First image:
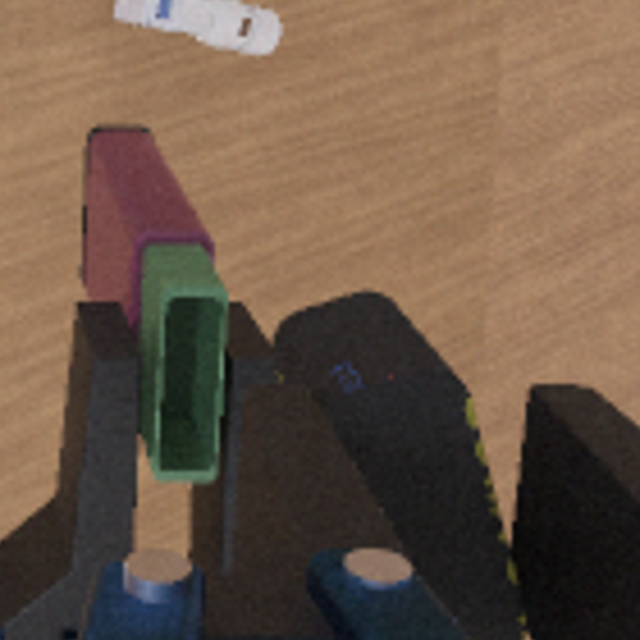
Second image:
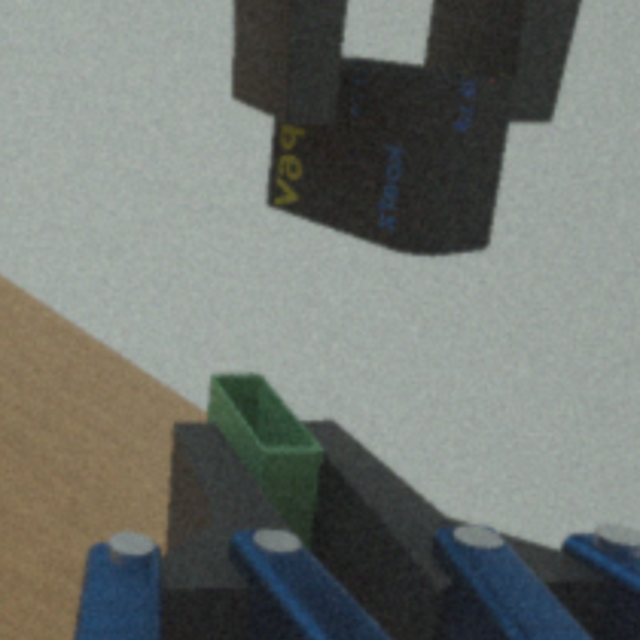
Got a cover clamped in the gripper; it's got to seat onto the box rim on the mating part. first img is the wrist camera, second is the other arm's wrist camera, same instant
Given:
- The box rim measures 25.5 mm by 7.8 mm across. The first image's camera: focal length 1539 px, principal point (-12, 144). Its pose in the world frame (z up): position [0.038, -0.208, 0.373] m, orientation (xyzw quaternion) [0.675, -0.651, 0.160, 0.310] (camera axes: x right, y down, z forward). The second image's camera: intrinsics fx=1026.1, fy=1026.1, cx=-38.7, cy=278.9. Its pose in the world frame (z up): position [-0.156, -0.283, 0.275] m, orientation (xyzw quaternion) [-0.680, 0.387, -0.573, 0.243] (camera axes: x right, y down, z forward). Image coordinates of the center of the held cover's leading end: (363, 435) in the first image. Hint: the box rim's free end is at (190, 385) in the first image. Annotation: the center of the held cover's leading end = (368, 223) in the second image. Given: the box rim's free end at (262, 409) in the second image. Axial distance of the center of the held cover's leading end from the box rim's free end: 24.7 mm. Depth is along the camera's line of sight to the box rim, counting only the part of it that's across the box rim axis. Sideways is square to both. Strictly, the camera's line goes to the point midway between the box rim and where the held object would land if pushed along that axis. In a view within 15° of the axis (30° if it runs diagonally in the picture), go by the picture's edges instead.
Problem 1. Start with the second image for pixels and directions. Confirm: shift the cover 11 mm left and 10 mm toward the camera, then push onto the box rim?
No. Turn the cover 19° clockwise, as seen from its rear end. Then make that move, and guide it straight on.
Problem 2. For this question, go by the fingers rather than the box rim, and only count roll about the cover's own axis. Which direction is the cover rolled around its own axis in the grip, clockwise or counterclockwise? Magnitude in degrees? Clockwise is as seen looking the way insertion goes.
Counterclockwise, 19°
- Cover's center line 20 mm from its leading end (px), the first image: (423, 528)
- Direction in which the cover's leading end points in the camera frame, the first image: [-0.04, -0.25, 0.97]
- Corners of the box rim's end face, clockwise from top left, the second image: (208, 373), (260, 372), (325, 451), (263, 452)
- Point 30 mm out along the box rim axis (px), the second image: (283, 194)
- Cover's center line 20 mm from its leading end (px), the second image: (387, 73)
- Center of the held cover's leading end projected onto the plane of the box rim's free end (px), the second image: (347, 392)
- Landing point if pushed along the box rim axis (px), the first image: (307, 346)
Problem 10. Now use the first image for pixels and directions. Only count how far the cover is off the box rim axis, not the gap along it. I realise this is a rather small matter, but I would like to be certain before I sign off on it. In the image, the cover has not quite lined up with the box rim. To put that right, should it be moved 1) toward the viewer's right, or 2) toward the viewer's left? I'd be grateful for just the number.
2
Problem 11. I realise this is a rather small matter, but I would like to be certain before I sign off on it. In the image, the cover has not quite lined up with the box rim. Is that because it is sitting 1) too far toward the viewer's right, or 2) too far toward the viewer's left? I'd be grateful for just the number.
1
